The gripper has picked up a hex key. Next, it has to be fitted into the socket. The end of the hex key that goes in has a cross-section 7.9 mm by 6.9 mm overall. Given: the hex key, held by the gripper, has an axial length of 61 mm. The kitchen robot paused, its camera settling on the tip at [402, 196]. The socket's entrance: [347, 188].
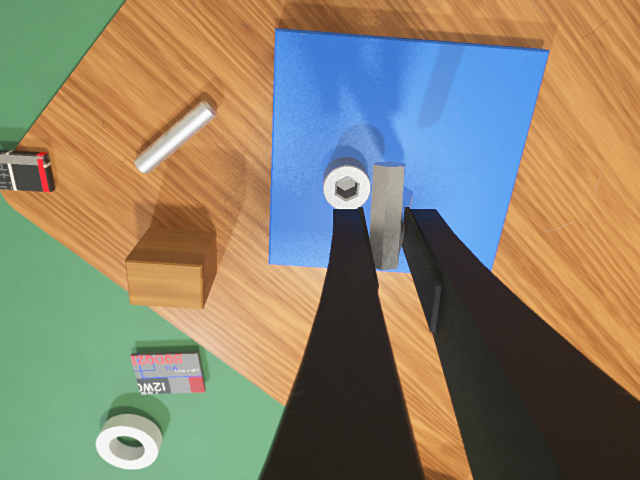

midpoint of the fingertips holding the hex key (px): [382, 226]
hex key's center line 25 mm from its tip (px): [396, 214]
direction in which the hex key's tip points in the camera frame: [0.23, -0.30, 0.93]
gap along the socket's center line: 7.6 mm
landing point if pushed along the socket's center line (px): [399, 188]
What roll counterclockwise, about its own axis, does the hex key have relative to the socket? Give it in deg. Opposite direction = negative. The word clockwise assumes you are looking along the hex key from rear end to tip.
4
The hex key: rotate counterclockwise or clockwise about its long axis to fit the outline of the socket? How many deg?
4 deg clockwise
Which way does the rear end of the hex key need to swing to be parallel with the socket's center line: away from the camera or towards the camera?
away
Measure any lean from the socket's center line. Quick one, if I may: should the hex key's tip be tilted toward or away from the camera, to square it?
Toward
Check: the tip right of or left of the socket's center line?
right
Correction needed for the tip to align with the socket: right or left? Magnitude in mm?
18.0 mm left
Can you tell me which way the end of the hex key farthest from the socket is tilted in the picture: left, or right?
Left
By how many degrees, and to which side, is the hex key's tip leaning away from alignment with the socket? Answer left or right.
10 degrees, right
